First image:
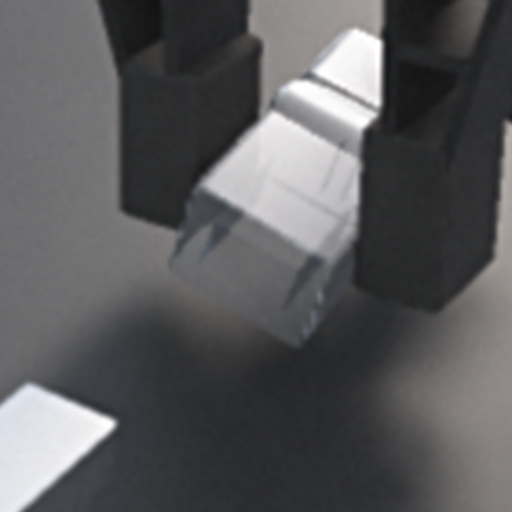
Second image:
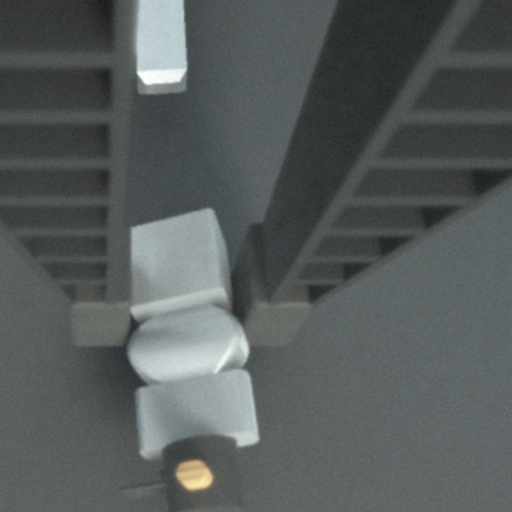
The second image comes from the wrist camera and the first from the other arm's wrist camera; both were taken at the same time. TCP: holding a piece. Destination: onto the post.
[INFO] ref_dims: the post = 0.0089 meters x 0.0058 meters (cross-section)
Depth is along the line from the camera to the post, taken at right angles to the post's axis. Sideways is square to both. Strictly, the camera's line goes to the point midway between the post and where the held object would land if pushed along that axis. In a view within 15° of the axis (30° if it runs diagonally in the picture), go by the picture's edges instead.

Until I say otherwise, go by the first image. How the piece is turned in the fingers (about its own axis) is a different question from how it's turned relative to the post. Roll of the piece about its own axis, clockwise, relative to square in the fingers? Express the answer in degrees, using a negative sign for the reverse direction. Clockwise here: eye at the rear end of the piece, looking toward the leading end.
-19
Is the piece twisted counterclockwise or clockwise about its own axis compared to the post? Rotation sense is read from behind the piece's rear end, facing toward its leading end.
counterclockwise
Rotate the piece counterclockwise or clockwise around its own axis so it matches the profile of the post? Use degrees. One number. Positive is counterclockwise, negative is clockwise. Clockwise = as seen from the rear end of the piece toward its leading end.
-15
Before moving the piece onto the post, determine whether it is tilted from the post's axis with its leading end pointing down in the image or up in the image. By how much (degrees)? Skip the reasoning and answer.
down, 6°
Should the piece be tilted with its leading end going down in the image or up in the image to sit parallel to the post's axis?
up
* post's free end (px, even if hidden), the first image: [79, 422]
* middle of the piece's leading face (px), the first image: [246, 268]
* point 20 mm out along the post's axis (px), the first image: [202, 315]
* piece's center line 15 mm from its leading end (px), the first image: [315, 190]
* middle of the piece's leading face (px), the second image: [175, 237]
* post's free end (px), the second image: [162, 88]
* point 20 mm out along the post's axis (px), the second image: [166, 183]
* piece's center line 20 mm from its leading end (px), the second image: [187, 340]
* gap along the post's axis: 30 mm
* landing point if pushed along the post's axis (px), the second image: [168, 90]
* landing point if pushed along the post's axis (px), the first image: [68, 424]
